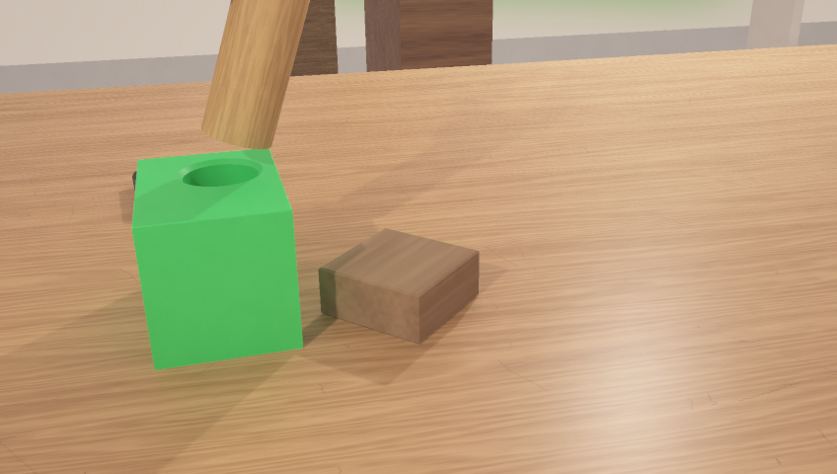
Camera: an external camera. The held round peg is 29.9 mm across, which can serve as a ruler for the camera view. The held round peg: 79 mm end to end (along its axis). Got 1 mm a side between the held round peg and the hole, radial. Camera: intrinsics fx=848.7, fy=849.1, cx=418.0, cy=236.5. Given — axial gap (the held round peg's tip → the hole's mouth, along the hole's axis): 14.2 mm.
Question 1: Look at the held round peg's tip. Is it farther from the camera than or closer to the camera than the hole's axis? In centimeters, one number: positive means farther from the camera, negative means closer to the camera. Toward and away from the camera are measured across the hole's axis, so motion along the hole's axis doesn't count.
0.2
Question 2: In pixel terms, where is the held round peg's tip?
(236, 136)
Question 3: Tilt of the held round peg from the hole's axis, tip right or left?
left
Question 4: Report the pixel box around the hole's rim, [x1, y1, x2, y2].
[182, 159, 258, 184]
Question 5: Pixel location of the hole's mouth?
(220, 171)
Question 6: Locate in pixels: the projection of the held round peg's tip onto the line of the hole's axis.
(216, 139)
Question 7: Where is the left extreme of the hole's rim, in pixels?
(181, 175)
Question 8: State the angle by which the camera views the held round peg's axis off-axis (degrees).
75.7
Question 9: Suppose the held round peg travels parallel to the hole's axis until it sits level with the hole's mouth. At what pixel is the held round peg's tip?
(240, 168)
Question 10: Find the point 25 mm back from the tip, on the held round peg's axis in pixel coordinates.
(251, 79)
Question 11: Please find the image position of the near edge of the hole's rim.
(221, 184)
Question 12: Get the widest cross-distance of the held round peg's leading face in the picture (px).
73
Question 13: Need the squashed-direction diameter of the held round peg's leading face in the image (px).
18
